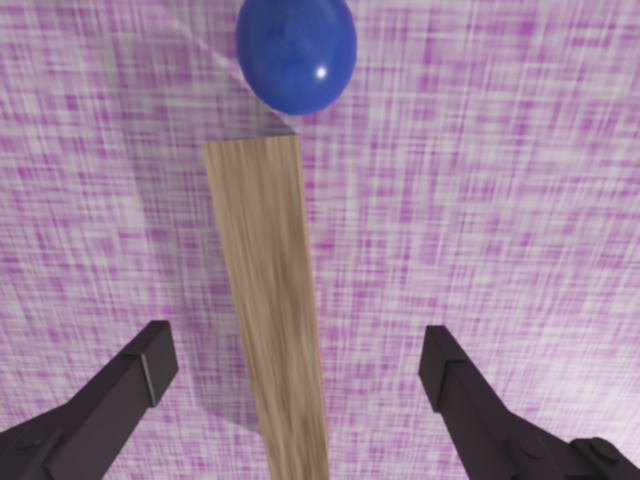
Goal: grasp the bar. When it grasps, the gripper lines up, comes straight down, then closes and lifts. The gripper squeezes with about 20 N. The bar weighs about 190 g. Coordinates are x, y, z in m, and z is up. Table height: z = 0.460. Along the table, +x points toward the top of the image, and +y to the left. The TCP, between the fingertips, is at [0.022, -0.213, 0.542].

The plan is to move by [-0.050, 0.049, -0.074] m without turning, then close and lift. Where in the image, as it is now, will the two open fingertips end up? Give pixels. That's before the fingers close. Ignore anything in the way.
[168, 329] and [301, 331]

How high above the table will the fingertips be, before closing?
0.009 m

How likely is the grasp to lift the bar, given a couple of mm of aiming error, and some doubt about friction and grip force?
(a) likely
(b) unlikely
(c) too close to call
b
